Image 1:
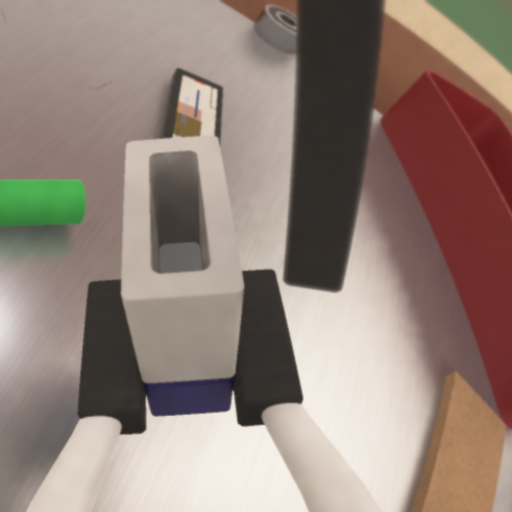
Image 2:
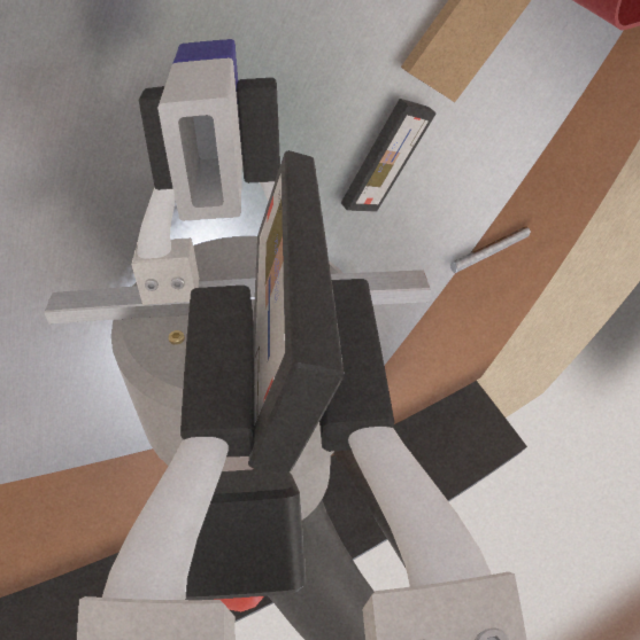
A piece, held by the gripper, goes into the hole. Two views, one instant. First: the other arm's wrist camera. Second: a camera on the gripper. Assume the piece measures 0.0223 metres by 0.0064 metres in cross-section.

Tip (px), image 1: [319, 226]
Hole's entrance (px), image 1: [176, 204]
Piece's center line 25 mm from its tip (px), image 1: [338, 18]
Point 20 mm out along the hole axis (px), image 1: [166, 69]
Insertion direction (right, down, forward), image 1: [0.05, 0.58, 0.81]
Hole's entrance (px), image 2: [201, 163]
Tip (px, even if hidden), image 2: [284, 198]
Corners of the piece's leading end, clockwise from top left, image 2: [287, 151], [312, 158], [282, 241], [259, 235]
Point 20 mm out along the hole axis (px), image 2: [194, 223]
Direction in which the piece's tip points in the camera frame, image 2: [-0.02, -0.67, 0.75]
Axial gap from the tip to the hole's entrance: 2.9 mm
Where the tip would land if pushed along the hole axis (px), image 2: [284, 190]
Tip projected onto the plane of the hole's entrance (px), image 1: [315, 243]
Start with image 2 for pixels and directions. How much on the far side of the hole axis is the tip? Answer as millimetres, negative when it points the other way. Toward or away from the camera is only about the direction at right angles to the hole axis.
6.6
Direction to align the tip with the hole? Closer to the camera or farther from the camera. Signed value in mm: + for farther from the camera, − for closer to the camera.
-6.6
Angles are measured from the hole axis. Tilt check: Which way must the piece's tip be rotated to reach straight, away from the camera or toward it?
The tip must be rotated 8° toward the camera.
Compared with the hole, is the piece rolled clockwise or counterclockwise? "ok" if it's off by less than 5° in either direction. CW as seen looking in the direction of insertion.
Clockwise
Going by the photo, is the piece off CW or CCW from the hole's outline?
It's off 19° CW.
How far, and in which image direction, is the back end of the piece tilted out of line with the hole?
2° to the left
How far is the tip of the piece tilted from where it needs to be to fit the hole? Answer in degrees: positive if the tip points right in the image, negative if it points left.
+2°
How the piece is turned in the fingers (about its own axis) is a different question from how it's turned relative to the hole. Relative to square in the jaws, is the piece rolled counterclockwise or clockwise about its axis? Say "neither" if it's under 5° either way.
Clockwise
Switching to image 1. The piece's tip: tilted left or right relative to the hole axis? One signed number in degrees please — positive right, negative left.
3
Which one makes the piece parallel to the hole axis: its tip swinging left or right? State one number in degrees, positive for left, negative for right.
3
